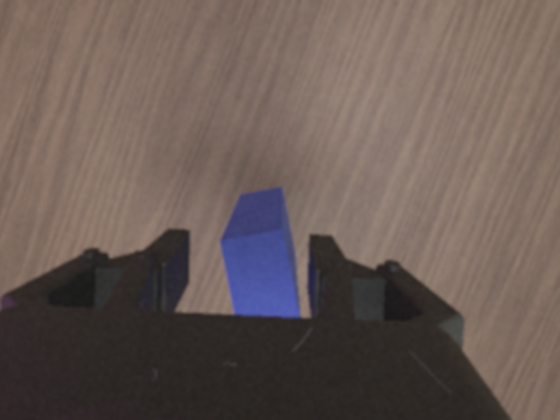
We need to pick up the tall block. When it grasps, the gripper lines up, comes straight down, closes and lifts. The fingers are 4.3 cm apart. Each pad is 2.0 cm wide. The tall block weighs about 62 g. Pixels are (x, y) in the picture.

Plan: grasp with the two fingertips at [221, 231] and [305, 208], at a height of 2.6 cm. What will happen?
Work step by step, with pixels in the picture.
Way in: clear.
The fingers overlap it by 4.6 cm from their tips.
Width at the pads: 2.5 cm
Once gripped, the pads press on it head-on.
Weight: about 62 g
Center of mass: [265, 248], 1.3 cm horizontally from the middle of where it's gripped
The pads can hold that.
Answer: It's held firmly, and lifts cleanly.
